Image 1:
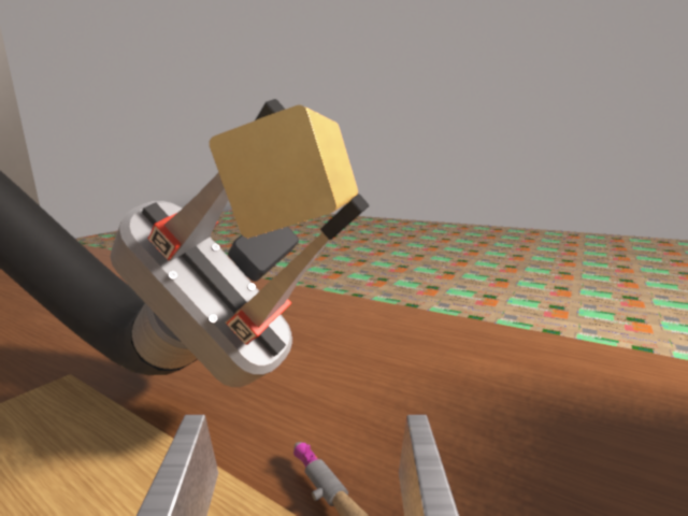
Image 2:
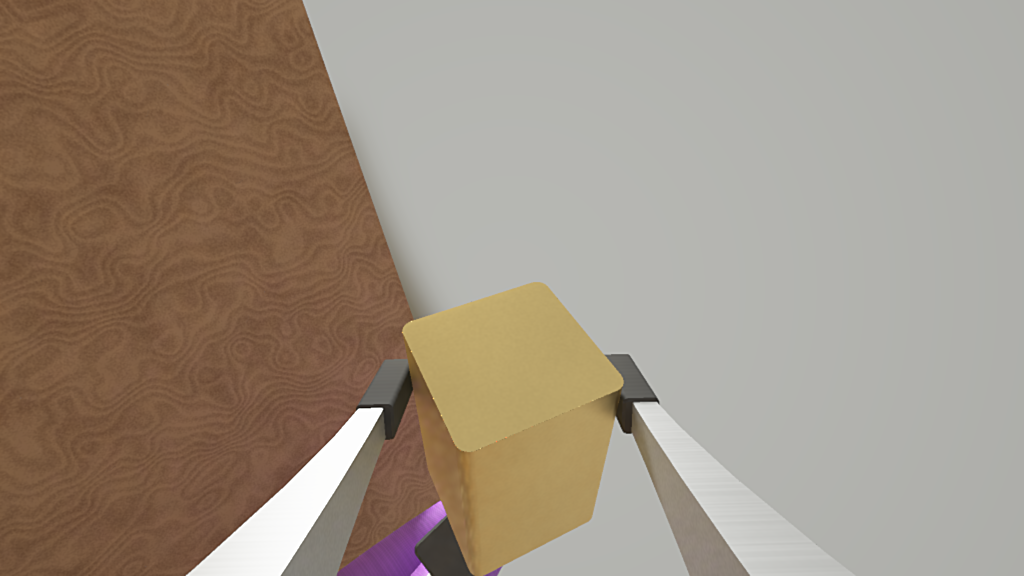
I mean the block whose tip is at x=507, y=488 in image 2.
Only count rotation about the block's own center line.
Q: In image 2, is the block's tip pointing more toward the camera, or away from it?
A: Away
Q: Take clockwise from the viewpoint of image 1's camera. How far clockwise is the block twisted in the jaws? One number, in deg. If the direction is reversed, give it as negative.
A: 25
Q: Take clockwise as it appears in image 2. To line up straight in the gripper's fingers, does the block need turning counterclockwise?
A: No
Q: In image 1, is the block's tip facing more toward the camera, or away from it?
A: Toward
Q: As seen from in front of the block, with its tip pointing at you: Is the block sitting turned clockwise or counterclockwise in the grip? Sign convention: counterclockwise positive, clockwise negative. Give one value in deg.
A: -25
